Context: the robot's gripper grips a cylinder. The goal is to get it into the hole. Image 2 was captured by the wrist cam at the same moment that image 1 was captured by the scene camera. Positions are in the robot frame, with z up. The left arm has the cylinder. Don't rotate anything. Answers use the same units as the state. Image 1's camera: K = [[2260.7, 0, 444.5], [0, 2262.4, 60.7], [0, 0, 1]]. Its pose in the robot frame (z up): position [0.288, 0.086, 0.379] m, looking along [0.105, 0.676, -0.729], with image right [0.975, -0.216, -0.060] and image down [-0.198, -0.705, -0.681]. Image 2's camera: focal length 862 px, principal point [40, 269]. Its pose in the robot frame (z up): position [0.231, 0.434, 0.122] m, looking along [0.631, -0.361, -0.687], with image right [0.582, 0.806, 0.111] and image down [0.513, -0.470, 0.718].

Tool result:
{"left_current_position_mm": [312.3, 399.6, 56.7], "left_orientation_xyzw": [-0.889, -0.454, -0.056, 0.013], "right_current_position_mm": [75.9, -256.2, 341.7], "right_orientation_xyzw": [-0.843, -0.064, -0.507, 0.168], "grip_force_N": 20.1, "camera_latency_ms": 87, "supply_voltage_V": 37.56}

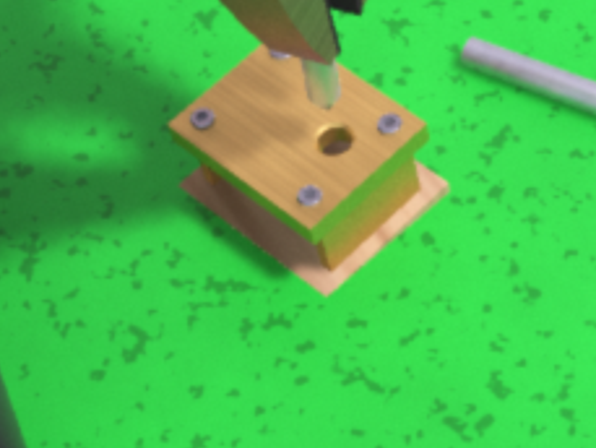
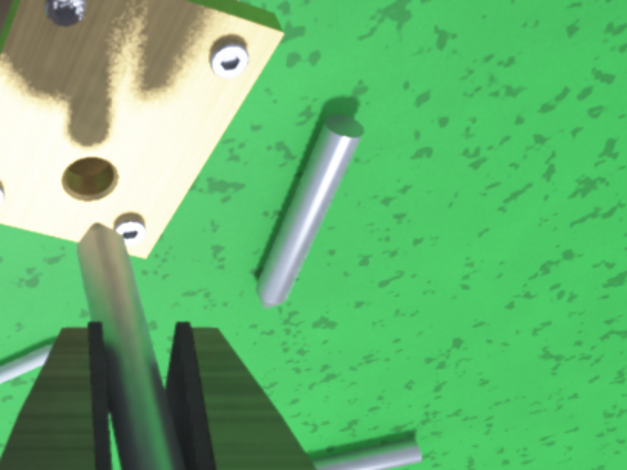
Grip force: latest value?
20.1 N
